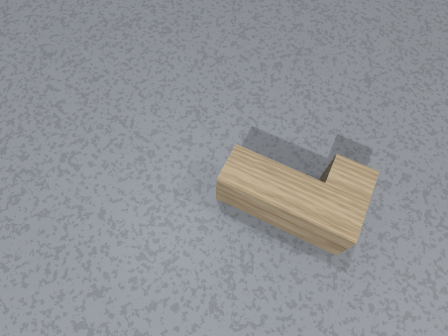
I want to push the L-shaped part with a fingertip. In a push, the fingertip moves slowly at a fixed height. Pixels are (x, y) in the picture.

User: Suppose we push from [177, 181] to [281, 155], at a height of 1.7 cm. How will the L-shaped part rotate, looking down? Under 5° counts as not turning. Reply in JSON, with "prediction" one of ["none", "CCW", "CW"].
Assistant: {"prediction": "CW"}
